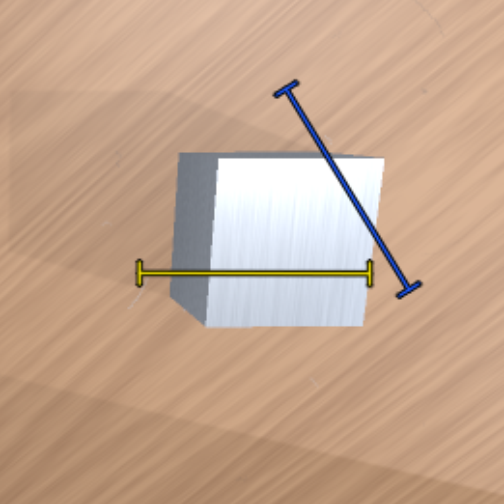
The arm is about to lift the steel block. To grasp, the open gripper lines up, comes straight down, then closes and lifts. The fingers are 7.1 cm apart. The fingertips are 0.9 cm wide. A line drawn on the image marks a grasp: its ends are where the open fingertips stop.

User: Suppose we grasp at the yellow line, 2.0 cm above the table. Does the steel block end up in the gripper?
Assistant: Yes.
